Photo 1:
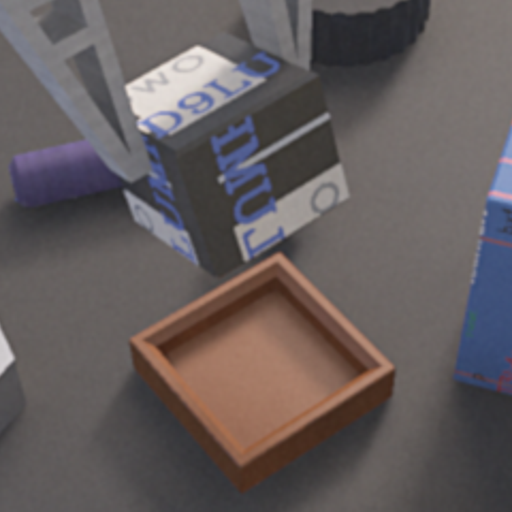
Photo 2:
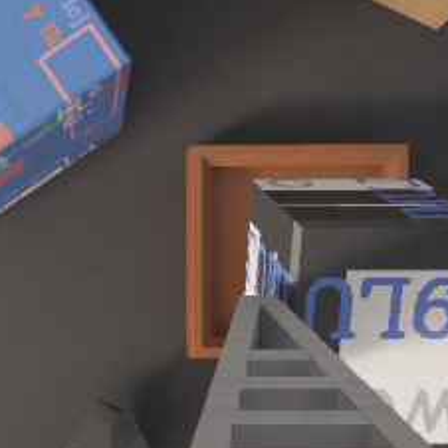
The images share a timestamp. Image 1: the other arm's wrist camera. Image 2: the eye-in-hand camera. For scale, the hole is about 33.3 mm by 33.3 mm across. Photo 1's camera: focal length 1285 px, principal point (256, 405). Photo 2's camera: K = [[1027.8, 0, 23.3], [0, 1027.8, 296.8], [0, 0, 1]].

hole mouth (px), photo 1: (261, 353)
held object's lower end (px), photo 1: (240, 212)
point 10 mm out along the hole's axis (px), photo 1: (260, 324)
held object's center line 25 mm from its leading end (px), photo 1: (205, 100)
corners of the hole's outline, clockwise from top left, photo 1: (153, 341), (276, 270), (369, 364), (244, 444)
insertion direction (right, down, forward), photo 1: [0.02, 0.56, 0.83]
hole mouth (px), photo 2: (300, 250)
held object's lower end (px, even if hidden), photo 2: (345, 276)
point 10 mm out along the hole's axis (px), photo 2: (311, 246)
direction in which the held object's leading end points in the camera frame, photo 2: [0.01, -0.30, 0.95]
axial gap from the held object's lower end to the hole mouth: 37.8 mm
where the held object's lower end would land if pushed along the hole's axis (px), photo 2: (296, 285)
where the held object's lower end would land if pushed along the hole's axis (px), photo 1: (245, 331)
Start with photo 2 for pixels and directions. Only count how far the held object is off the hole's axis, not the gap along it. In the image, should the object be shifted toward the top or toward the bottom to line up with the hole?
Toward the top
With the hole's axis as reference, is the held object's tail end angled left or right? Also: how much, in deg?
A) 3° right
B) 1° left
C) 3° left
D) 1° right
A
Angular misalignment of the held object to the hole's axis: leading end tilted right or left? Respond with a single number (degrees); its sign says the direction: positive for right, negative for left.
-3
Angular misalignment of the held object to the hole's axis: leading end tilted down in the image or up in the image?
up
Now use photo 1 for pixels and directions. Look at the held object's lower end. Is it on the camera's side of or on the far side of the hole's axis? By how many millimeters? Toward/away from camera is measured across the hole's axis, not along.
far side, 5.9 mm
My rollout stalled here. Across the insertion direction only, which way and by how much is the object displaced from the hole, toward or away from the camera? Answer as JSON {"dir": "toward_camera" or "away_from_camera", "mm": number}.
{"dir": "away_from_camera", "mm": 5.9}
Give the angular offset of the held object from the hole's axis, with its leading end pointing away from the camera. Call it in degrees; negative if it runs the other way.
-14
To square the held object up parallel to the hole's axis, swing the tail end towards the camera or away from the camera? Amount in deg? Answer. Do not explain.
towards, 14°
